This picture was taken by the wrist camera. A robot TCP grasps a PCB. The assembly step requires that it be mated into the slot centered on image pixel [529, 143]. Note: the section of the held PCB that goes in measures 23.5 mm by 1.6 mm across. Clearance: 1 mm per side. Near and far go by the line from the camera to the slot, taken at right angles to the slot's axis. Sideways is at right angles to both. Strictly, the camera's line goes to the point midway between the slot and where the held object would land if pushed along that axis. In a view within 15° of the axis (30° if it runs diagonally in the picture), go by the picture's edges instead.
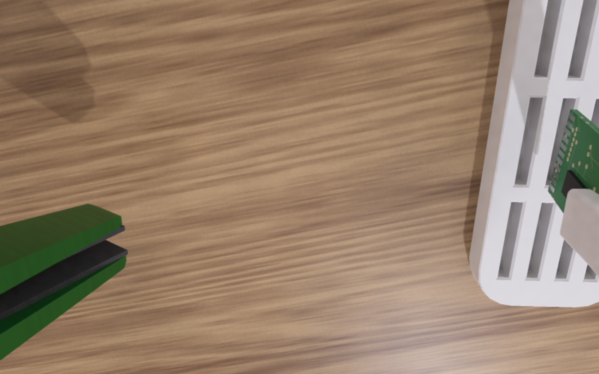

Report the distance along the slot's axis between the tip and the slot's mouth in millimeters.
9 mm

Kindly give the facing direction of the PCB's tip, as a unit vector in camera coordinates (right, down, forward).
[0.11, -0.47, 0.88]

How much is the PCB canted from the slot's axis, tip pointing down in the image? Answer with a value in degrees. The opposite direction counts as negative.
-9

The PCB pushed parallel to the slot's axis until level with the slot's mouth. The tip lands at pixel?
(545,142)

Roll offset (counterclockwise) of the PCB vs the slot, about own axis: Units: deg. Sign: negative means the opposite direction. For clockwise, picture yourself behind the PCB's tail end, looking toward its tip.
0

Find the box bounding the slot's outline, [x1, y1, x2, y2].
[515, 97, 544, 185]

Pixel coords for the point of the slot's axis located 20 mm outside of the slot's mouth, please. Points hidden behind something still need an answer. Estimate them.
(564,164)

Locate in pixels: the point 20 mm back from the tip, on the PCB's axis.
(592,186)

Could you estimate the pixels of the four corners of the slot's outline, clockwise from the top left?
(531,97), (544,98), (527,185), (515,185)

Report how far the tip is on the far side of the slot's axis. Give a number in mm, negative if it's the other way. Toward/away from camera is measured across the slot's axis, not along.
4

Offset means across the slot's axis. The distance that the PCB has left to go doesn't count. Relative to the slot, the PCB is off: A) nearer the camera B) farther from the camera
B

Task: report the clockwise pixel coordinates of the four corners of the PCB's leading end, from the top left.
(570,108), (576,109), (553,190), (547,190)

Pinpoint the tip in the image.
(561,151)
